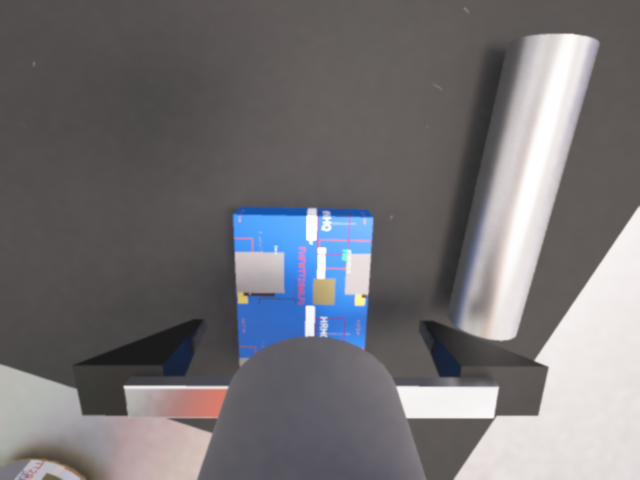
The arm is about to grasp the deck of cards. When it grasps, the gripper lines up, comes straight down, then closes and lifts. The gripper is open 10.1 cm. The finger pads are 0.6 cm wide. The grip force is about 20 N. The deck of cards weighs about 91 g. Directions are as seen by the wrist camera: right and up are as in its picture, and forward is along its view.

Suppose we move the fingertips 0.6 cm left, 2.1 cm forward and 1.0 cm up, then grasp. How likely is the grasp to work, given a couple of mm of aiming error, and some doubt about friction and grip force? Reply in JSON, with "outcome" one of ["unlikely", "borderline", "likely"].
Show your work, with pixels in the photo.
Open fingertips: (207, 297) and (397, 298)
Their height above the table: 0.9 cm
Way in: clear.
The fingers overlap it by 1.0 cm from their tips.
Width at the pads: 6.5 cm
Once gripped, the pads press on it head-on.
Weight: about 91 g
Center of mass: (303, 297), 0.1 cm horizontally from the middle of where it's gripped
The pads can hold that.
Answer: {"outcome": "likely"}

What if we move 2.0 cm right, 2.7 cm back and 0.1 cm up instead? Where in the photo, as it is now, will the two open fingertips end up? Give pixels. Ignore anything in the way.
(236, 336) and (487, 337)
